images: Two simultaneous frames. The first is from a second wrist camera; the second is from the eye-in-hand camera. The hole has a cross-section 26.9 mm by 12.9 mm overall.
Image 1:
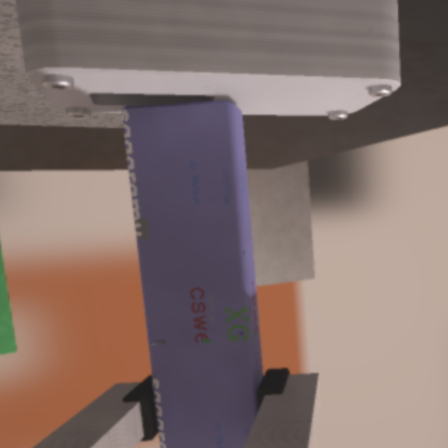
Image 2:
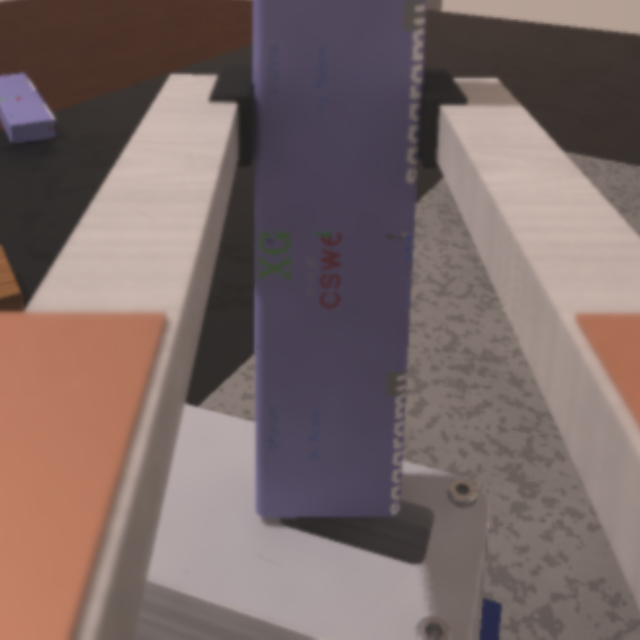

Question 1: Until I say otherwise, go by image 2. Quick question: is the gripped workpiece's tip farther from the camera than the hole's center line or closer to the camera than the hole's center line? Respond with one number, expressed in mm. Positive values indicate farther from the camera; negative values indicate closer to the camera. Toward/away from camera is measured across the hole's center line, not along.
3.9
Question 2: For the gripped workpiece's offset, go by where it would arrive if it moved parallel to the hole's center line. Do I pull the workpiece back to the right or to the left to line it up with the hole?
right
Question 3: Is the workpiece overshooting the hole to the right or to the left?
left
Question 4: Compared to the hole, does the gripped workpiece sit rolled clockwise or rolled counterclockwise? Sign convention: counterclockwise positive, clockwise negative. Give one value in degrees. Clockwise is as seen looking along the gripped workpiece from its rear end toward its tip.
20
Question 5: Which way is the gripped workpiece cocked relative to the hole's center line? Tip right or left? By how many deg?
0 degrees
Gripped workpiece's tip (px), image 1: (183, 108)
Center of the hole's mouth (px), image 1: (154, 100)
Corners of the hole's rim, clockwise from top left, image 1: (87, 92), (216, 95), (210, 106), (94, 105)
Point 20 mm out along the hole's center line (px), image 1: (163, 187)
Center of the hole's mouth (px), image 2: (357, 516)
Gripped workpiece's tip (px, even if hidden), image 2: (327, 492)
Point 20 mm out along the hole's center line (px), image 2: (360, 423)
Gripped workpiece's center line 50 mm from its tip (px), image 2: (332, 252)
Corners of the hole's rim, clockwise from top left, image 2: (300, 472), (436, 509), (422, 568), (276, 523)
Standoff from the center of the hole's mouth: 1.2 mm
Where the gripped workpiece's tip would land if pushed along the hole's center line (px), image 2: (327, 497)
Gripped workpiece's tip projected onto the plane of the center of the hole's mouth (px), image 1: (183, 102)
